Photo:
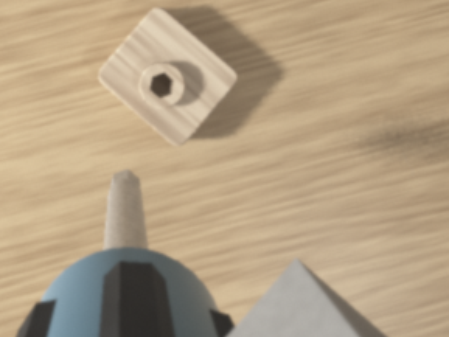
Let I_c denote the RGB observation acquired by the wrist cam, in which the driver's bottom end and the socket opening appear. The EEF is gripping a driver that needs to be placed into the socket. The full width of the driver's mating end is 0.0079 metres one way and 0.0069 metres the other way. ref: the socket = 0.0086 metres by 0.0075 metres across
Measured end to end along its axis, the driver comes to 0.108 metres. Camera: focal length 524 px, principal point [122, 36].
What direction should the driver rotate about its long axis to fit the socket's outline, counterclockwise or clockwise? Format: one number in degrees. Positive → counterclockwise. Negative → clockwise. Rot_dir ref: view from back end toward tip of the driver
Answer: 0

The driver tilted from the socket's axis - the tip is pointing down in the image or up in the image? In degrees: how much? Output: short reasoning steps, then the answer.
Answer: Tip at [125, 183]
50 mm back along its center line: [126, 271]
If it were straight, that would be at [138, 259]
The difference has a component of 12.2 px down in the image
At about 6.4 px/mm, that's 12.2 / 6.4 = 1.9 mm
Its back end leans asin(1.9 / 50) = 2° that way, so its tip points up in the image
Final answer: 2° up

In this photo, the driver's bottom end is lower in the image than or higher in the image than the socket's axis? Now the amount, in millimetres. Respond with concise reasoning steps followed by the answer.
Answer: Tip at [125, 183], socket at [162, 85]
Gap along the axis ≈ 32.9 mm
Pushed straight in, it lands at [120, 158]
Its miss has a component of 72.9 px down in the image
Scale that way ≈ 3.16 px/mm
Offset = 72.9 / 3.16 = 23.1 mm
Final answer: 23.1 mm lower

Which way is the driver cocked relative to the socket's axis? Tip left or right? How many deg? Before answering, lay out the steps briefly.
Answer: Tip at [125, 183]
50 mm back along its center line: [126, 271]
If it were straight, that would be at [138, 259]
The difference has a component of 11.9 px left
At about 6.29 px/mm, that's 11.9 / 6.29 = 1.9 mm
Its back end leans asin(1.9 / 50) = 2° that way, so its tip points right
Final answer: 2° right

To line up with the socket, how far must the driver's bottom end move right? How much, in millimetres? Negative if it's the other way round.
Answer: 13.3
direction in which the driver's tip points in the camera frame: [0.00, 0.00, 1.00]
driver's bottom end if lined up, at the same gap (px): [176, 92]
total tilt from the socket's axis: 3°
